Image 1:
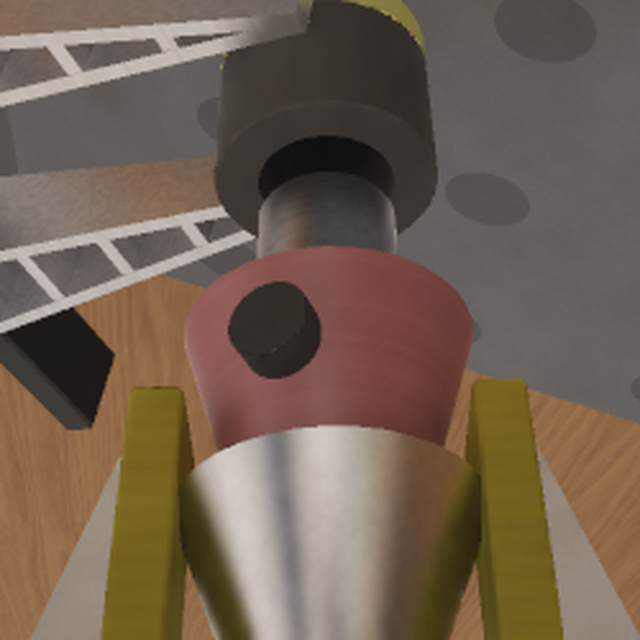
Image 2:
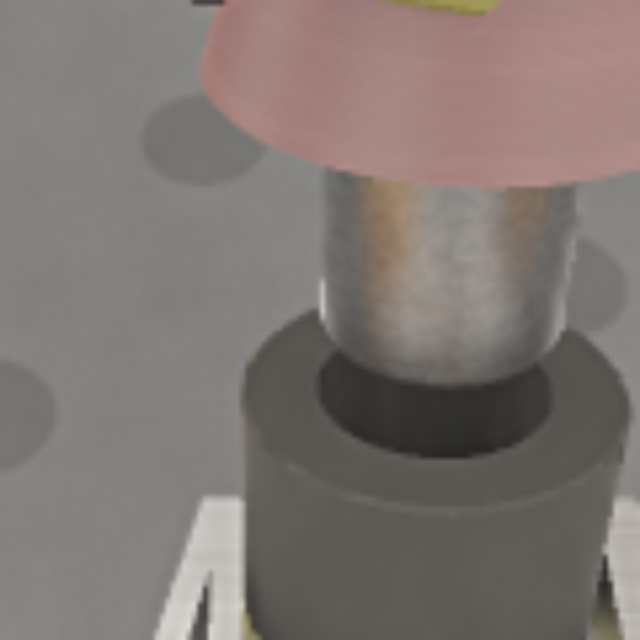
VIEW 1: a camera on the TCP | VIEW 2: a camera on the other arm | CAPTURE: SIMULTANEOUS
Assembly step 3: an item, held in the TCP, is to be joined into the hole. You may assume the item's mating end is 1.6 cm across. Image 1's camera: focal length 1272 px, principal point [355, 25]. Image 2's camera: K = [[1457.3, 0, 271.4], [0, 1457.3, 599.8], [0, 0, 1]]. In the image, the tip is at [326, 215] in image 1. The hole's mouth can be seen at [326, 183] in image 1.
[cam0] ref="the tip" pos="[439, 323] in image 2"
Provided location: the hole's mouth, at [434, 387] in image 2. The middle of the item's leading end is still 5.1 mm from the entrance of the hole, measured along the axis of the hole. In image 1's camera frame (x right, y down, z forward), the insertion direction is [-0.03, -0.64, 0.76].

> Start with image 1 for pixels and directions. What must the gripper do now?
It's lined up and straight, so slide it straight in.

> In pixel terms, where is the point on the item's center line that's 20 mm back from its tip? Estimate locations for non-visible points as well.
[329, 359]

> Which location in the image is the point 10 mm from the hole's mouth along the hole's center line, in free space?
[327, 248]

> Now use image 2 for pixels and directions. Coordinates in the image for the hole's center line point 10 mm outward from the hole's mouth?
[446, 258]

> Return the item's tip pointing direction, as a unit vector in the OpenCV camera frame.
[0.00, 0.74, 0.68]

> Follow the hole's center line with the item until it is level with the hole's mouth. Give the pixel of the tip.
[434, 387]

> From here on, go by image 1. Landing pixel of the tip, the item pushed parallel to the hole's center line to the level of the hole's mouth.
[326, 183]
